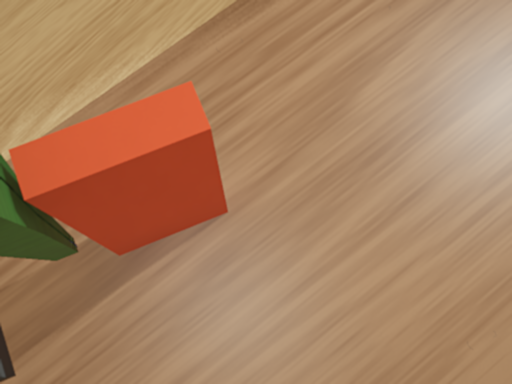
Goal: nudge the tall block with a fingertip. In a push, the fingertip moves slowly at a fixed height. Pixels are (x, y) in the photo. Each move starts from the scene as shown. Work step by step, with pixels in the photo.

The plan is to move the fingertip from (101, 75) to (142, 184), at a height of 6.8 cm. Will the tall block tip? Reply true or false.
Center of mass: (146, 189)
The push is 6.8 cm up, and the edge of the base is 0.7 cm past the center of mass.
Tipping takes table friction over about 0.1, and most tables have more.
Answer: true

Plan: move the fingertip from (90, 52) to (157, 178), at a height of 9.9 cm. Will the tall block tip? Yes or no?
Center of mass: (146, 189)
The push is 9.9 cm up, and the edge of the base is 0.7 cm past the center of mass.
Tipping takes table friction over about 0.1, and most tables have more.
Answer: Yes
